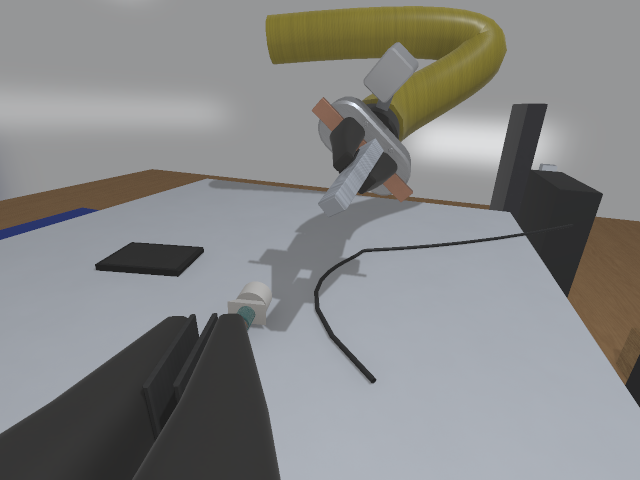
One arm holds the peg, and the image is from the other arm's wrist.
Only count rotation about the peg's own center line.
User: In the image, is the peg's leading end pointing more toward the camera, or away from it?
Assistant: Toward
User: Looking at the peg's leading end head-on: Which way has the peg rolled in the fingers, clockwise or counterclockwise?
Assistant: Clockwise
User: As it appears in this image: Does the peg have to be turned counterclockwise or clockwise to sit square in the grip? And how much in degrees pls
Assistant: Counterclockwise, 11 degrees
